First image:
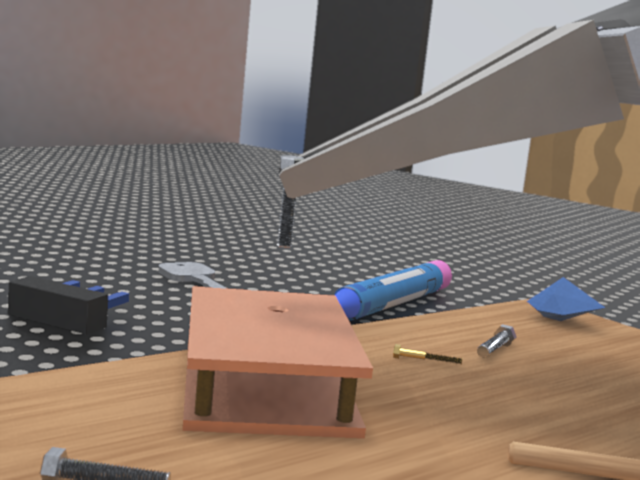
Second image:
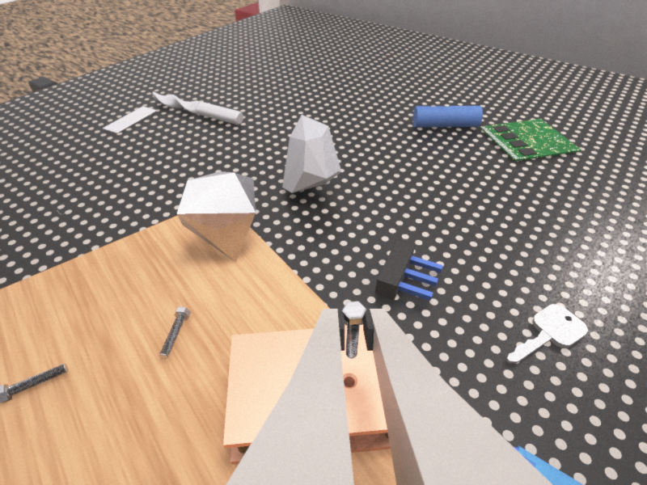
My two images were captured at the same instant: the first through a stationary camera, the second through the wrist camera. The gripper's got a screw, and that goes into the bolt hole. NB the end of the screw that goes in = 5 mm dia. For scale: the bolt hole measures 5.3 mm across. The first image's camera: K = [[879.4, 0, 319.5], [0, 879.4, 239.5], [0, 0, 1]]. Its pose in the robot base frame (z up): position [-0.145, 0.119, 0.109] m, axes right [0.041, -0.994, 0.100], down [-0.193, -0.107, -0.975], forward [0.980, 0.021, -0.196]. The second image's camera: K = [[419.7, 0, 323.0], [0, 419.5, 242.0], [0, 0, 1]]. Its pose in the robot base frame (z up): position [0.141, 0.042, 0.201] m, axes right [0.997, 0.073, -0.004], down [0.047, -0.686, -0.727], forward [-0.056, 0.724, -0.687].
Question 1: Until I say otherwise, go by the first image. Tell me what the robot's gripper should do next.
It's lined up and straight, so guide it straight in.
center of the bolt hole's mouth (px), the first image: (278,309)
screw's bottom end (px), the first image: (284,245)
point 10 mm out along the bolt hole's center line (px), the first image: (281,280)
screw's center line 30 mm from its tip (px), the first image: (292,157)
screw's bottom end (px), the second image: (351,353)
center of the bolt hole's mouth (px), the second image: (349,380)
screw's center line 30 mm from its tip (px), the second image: (354,309)
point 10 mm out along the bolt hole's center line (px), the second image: (350,369)
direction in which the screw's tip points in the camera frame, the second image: [0.01, 0.72, 0.69]
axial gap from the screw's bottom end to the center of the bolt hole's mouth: 0.0221 m
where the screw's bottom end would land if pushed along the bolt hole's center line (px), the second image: (349,380)
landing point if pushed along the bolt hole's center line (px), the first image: (278,309)
